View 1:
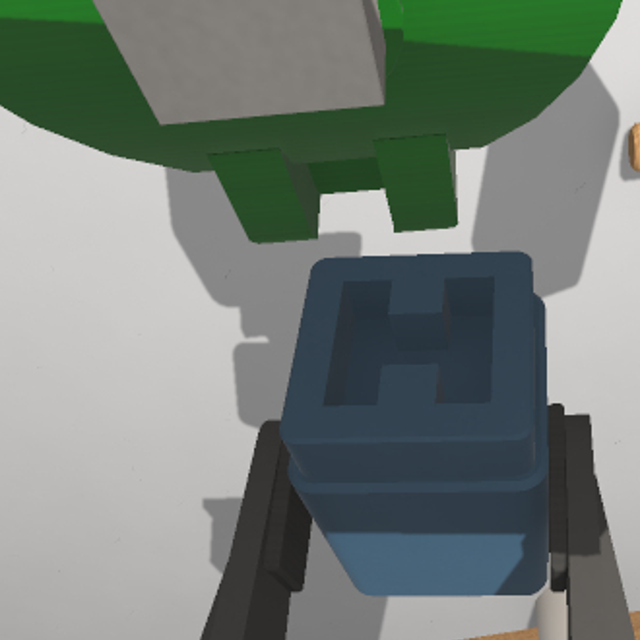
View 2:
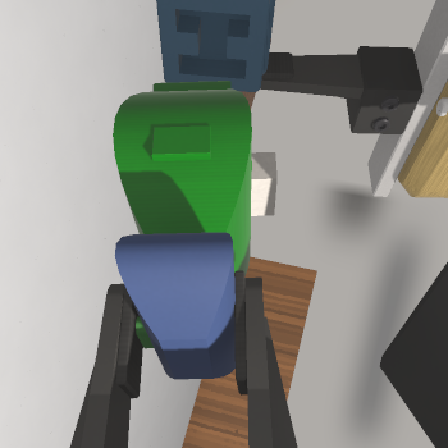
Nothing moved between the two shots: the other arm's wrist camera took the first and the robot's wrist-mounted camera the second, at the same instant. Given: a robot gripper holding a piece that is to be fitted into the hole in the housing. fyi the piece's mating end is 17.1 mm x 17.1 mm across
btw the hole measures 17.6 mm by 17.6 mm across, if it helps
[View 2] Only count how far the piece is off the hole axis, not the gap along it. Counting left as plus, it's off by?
1.8 mm
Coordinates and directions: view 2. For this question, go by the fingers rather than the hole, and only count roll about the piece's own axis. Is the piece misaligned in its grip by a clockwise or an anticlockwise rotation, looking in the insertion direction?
Clockwise
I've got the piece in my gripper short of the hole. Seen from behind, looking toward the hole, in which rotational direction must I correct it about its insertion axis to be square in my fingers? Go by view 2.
Counter-clockwise
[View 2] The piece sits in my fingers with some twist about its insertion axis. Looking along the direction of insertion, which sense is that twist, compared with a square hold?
Clockwise
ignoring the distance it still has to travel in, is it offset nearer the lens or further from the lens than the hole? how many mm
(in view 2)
further from the lens, 1.9 mm
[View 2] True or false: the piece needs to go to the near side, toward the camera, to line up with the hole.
True
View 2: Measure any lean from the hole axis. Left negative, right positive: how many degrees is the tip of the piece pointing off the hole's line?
-5°
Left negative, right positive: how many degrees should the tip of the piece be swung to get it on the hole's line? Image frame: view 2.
5°
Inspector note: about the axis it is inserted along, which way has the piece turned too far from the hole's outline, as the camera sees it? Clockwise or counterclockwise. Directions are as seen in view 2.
counterclockwise
